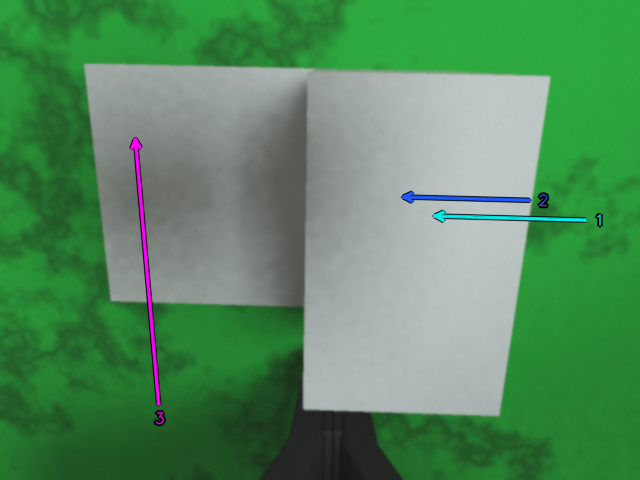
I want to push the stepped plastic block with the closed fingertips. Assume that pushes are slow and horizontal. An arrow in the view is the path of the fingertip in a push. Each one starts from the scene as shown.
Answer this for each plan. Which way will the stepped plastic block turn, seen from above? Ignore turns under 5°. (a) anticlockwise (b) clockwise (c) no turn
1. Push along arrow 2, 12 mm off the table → c
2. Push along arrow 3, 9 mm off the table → b
